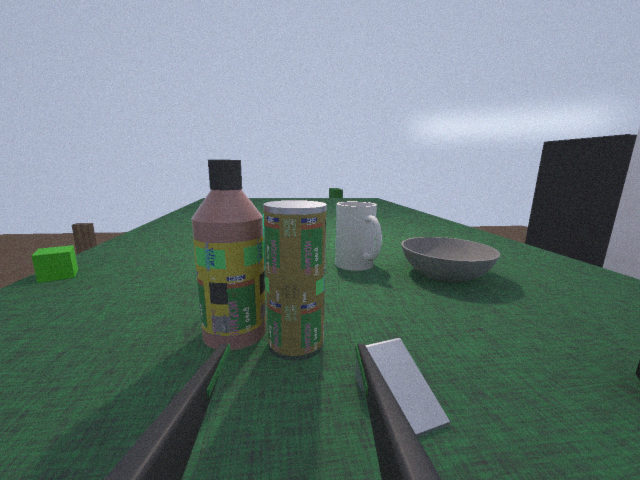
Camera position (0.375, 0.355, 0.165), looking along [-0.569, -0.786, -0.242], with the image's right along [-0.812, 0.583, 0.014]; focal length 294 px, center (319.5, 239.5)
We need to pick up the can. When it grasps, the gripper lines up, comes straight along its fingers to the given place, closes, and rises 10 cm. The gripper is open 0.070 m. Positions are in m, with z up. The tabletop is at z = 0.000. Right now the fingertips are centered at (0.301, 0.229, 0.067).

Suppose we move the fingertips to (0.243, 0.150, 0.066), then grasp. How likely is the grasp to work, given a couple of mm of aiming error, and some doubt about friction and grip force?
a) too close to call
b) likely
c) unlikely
a

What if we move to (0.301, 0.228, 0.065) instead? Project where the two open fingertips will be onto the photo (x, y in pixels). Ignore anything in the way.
(230, 349) and (353, 348)

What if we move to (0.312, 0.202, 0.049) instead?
(199, 357) and (311, 356)

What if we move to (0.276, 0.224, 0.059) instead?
(266, 341) and (378, 341)

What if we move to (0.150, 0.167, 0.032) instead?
(353, 298) and (420, 298)

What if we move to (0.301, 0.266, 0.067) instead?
(258, 386) and (410, 385)

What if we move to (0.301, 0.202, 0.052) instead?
(217, 345) and (325, 345)
